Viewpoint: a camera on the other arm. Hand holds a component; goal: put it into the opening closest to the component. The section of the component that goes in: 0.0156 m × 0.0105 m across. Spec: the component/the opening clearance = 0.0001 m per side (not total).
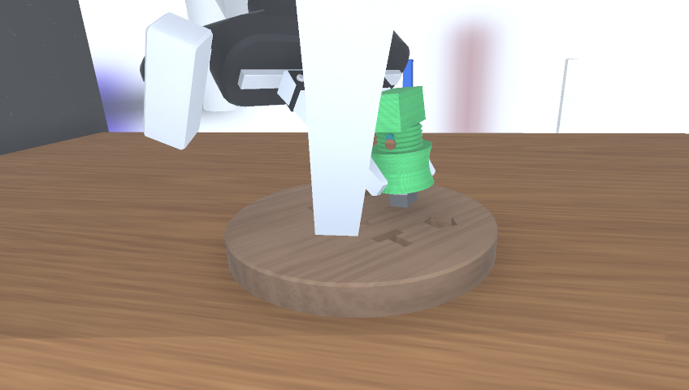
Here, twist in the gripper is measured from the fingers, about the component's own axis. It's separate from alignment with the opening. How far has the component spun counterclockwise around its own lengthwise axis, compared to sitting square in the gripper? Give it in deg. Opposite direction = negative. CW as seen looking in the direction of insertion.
23

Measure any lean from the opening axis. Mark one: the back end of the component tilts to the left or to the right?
left

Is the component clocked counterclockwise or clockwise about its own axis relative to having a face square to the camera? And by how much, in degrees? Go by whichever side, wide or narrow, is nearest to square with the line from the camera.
Clockwise, 23°

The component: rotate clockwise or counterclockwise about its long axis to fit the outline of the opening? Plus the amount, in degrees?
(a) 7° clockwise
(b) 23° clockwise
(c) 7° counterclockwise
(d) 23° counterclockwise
b

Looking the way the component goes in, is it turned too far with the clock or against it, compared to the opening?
Against it
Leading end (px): (404, 202)
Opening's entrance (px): (398, 206)
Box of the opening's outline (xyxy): [382, 201, 414, 212]
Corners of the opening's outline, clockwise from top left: (382, 207), (401, 201), (414, 205), (394, 212)
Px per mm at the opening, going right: 1.7
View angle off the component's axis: 70°
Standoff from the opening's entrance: 4 mm
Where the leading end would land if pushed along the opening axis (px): (404, 208)
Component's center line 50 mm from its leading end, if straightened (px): (404, 116)
